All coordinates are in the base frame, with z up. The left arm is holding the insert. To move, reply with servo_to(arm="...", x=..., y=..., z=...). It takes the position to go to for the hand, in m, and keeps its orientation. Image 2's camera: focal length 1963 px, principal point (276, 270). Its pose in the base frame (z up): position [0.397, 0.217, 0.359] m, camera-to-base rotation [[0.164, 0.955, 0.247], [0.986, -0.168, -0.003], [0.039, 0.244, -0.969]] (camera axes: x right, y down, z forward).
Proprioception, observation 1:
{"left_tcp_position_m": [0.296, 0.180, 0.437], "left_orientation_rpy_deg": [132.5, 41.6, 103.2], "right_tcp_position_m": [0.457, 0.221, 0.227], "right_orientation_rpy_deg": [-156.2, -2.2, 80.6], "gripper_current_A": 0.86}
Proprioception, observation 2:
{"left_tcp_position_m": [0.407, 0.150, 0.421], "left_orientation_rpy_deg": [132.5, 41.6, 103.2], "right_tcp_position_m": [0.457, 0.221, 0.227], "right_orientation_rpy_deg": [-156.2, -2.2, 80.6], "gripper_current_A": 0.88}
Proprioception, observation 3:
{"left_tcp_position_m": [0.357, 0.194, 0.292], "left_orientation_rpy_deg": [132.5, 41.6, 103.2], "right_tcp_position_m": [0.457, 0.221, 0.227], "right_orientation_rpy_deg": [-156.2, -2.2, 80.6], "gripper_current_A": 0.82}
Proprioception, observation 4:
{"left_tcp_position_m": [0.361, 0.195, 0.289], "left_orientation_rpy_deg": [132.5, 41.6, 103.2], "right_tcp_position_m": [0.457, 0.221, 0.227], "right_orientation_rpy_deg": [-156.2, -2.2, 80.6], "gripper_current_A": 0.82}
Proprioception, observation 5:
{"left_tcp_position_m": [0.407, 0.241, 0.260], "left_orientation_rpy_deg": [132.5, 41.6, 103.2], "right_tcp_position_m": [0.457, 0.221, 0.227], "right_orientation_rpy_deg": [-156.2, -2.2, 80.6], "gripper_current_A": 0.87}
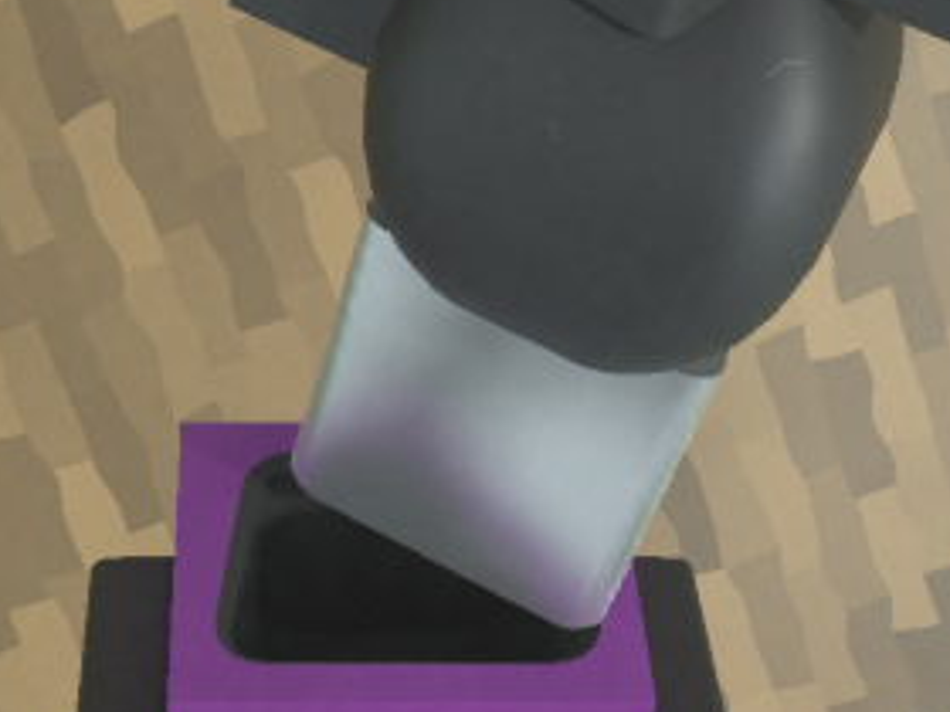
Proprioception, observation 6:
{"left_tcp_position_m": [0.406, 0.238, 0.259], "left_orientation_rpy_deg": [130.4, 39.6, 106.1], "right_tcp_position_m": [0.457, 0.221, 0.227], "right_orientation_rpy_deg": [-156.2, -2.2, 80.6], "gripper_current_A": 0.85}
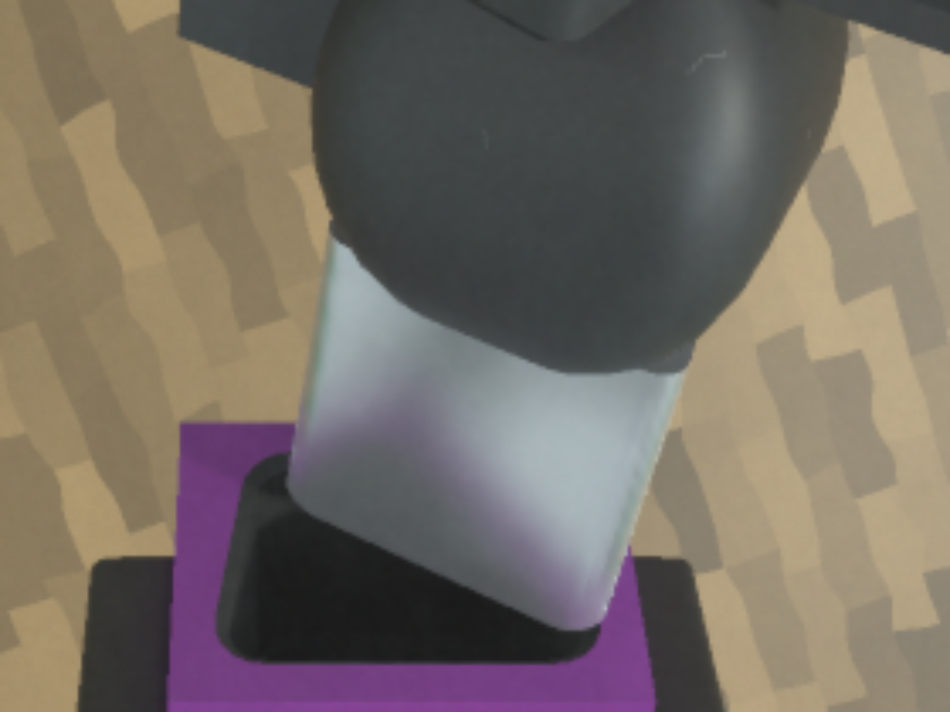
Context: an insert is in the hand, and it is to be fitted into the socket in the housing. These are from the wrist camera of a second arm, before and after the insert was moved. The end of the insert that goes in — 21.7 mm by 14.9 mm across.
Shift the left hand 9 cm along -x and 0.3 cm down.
servo_to(arm="left", x=0.316, y=0.238, z=0.256)
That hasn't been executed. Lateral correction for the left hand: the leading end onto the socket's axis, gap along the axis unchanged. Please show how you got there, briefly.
Now at [0.406, 0.238, 0.259]
Move by [0.001, -0.005, 0.003]
x: 0.406 + 0.001 = 0.407
y: 0.238 - 0.005 = 0.233
z: 0.259 + 0.003 = 0.262
So: servo_to(arm="left", x=0.407, y=0.233, z=0.262)
